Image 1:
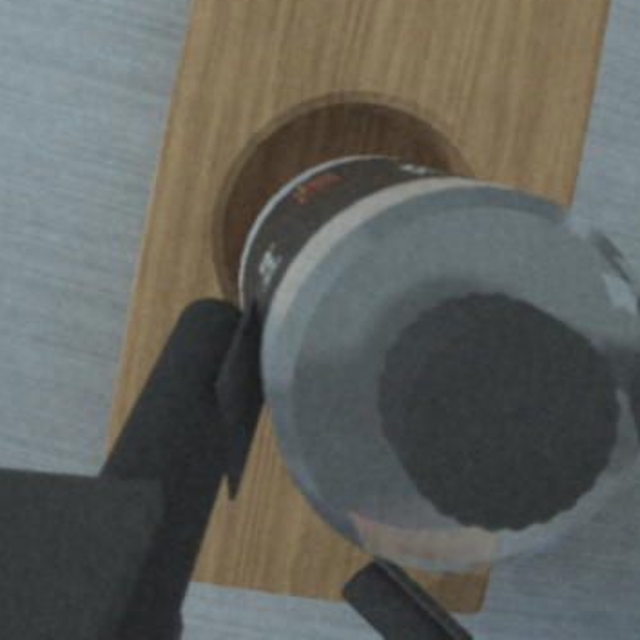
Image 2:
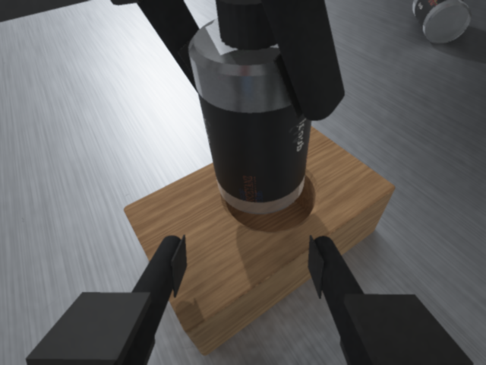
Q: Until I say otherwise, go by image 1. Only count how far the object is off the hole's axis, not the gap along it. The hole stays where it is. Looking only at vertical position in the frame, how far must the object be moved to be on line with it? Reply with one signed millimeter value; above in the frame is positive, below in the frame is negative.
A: +5.8 mm
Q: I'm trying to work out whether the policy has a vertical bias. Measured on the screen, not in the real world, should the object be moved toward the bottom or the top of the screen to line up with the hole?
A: Top
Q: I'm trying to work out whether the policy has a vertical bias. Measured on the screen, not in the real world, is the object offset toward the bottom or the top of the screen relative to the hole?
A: Bottom
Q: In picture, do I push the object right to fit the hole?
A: Yes
